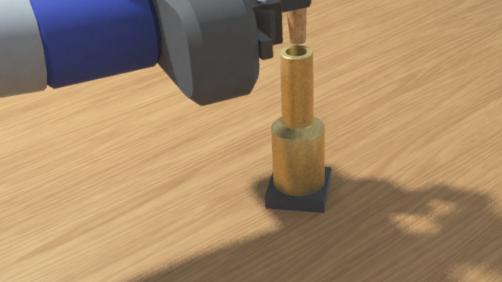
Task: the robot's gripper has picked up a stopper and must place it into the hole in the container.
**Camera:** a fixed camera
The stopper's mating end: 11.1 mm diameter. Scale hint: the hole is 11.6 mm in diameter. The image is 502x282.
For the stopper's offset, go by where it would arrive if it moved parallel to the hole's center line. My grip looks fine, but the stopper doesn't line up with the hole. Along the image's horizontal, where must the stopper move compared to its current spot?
To the left of it.
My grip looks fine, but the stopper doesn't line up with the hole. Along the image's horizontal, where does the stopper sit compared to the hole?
To the right of it.
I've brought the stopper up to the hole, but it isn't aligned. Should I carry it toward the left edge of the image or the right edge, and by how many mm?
The left edge, 1.0 mm
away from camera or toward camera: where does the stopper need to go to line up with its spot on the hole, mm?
toward camera, 10.4 mm
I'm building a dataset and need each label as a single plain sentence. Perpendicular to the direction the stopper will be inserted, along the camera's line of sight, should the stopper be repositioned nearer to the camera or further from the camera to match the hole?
It should be repositioned nearer to the camera.
